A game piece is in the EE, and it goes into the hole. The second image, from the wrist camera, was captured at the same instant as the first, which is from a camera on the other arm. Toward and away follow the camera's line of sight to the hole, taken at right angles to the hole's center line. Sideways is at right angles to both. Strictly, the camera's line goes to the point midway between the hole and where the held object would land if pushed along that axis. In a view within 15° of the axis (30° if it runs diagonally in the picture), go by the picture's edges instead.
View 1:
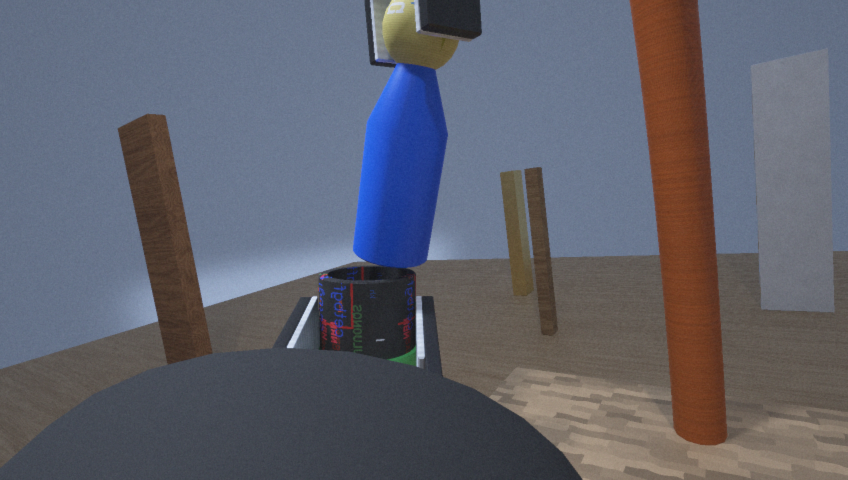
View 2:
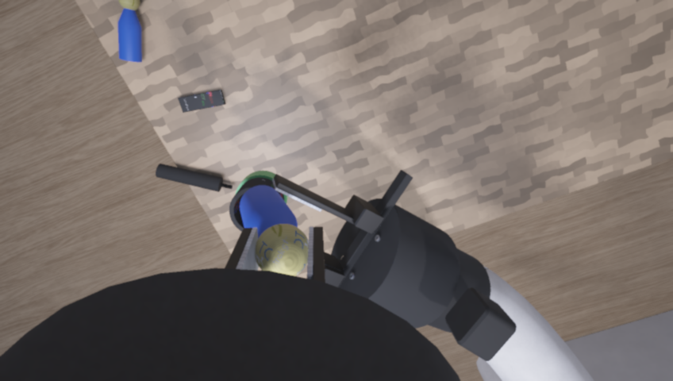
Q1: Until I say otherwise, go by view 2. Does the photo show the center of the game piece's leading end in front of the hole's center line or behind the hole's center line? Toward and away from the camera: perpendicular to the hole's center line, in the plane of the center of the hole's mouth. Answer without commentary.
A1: in front
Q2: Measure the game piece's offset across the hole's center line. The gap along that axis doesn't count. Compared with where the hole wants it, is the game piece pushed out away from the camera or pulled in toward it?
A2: Pulled in
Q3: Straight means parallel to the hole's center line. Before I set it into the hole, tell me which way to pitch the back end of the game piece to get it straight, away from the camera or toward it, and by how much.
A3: Away from the camera by 7°
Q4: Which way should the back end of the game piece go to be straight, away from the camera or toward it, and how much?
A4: Away from the camera, 7 degrees.
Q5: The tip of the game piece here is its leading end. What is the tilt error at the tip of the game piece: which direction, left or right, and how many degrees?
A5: Left, 13°
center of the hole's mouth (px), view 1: (367, 272)
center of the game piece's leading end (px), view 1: (390, 254)
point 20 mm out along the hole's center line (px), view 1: (367, 211)
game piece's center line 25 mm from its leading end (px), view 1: (400, 177)
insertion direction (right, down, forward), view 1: [0.00, 1.00, 0.10]
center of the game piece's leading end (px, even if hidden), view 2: (261, 205)
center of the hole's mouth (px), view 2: (255, 211)
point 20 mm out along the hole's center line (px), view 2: (250, 223)
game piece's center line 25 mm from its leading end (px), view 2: (267, 218)
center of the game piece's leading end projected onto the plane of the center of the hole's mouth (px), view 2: (262, 202)
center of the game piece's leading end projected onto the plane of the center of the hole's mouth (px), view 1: (390, 273)
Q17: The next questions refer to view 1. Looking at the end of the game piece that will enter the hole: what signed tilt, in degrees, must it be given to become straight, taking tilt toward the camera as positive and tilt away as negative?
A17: 12°
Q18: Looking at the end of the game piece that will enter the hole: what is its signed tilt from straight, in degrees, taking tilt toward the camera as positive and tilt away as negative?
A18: -12°
